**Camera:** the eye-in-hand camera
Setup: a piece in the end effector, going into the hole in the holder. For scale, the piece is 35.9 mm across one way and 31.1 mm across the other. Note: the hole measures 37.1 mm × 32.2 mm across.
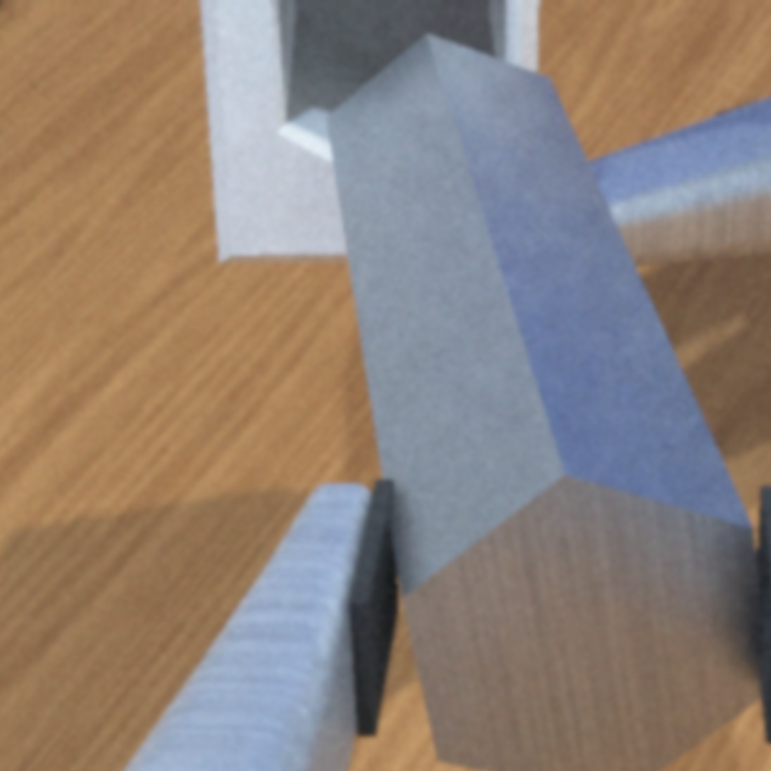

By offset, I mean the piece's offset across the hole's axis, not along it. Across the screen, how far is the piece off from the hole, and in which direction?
7 mm to the right
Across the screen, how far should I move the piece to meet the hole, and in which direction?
7 mm to the left
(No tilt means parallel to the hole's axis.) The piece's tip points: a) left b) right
a
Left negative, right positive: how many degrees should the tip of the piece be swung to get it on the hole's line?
4°
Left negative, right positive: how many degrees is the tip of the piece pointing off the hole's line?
-4°
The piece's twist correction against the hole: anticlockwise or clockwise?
The twist correction is clockwise.
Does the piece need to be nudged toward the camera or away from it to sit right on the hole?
Toward it
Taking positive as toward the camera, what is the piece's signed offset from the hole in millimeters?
-8 mm
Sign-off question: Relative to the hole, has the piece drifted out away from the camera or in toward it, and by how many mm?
Out away from the camera, 8 mm
